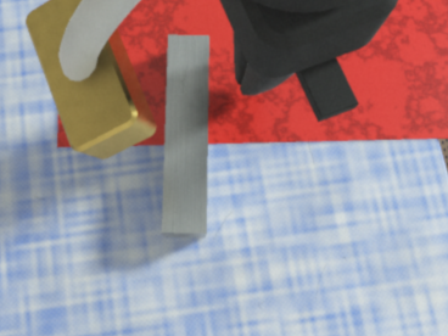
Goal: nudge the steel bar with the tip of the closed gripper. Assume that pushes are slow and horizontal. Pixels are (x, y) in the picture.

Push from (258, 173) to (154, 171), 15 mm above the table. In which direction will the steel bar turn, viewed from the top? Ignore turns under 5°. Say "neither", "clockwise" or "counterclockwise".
clockwise

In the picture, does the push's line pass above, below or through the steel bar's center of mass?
Below it

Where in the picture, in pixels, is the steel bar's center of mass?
(186, 135)
